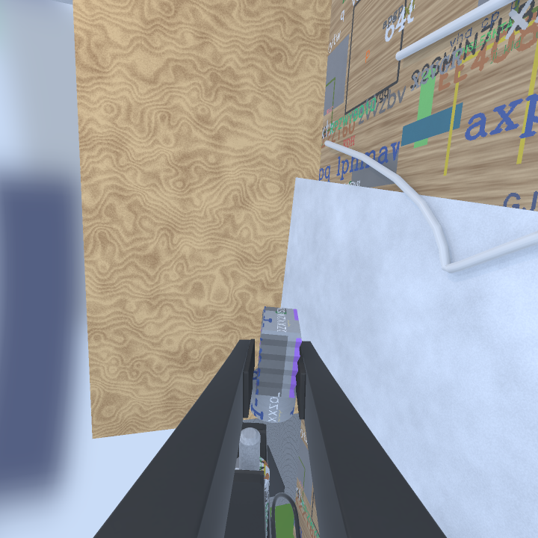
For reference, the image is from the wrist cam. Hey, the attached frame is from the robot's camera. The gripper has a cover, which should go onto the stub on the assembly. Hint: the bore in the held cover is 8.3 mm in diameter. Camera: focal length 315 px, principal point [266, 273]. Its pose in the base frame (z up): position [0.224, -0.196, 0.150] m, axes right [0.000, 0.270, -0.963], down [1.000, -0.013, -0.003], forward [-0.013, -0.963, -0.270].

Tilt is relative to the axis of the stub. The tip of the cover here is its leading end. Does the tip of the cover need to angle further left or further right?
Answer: Further right
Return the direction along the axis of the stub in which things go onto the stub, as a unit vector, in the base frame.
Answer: [0.92, -0.38, -0.08]
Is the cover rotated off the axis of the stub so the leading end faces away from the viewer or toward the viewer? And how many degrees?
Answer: toward, 5.4°
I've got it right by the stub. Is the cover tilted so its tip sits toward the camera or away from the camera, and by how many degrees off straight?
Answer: Tip toward the camera, 5.4°
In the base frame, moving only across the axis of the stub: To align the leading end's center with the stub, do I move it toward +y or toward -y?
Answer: -y
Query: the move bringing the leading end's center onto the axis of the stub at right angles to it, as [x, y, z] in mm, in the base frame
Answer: [-0.3, -2.3, 7.2]
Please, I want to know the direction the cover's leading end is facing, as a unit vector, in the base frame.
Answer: [0.95, -0.31, 0.00]
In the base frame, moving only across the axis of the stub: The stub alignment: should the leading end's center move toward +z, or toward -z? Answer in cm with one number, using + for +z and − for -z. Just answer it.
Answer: +0.72
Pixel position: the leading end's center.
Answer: [271, 407]
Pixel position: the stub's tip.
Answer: [249, 433]
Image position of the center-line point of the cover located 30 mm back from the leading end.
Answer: [280, 327]
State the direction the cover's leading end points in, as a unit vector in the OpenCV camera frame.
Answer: [-0.08, 0.96, 0.28]
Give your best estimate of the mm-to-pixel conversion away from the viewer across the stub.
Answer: 2.4
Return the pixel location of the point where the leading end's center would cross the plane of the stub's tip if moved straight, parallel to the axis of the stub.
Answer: [270, 434]
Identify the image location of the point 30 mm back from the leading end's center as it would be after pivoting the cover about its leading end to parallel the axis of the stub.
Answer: [275, 331]
